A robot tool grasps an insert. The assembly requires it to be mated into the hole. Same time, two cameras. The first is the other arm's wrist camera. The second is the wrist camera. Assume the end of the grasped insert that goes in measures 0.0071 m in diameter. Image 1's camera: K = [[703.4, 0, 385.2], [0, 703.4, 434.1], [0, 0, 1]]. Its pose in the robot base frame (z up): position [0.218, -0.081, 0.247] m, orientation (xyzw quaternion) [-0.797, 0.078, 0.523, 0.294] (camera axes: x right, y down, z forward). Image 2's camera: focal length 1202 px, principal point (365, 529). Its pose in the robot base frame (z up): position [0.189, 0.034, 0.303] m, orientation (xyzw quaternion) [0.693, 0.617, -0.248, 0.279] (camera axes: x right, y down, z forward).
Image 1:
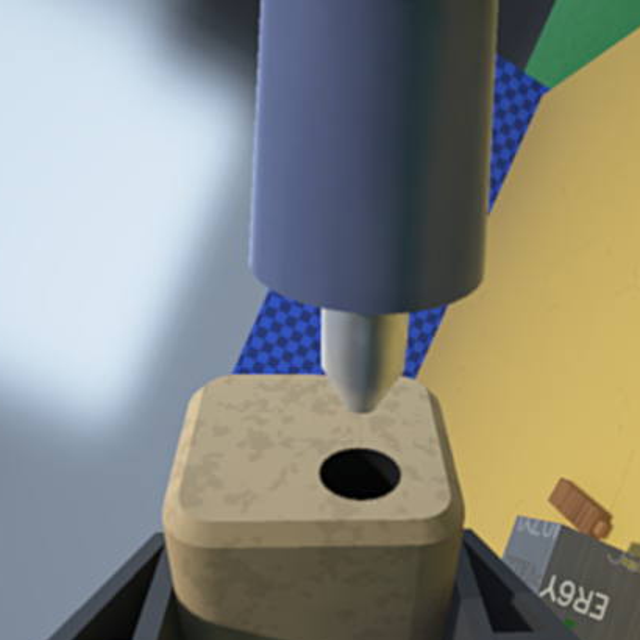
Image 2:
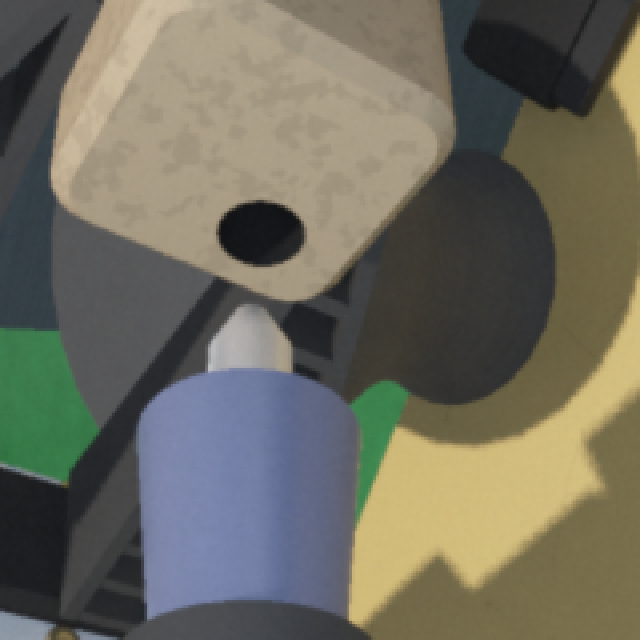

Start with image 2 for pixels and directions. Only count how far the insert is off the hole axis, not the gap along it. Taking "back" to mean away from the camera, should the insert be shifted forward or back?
forward
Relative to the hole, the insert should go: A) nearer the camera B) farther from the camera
A
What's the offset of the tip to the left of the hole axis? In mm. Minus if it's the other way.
+0.9
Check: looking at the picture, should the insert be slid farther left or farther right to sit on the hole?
Farther right
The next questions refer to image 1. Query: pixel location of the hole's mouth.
(360, 473)
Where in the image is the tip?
(361, 404)
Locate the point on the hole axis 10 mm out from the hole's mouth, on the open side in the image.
(364, 387)
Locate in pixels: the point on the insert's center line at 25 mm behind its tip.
(375, 101)
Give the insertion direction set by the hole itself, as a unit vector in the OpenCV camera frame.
[-0.06, 0.80, 0.60]
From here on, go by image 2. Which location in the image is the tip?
(251, 315)
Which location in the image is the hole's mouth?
(261, 234)
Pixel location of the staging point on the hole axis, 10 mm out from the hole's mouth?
(261, 316)
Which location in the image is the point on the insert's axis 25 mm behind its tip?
(249, 559)
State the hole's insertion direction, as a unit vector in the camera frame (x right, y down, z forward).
[-0.04, -0.84, 0.54]
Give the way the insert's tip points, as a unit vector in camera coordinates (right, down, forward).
[-0.04, -0.84, 0.54]
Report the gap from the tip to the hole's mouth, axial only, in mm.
9.0 mm
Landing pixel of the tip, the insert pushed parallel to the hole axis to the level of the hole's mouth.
(251, 241)
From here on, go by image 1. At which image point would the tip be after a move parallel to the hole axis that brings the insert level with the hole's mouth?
(357, 481)
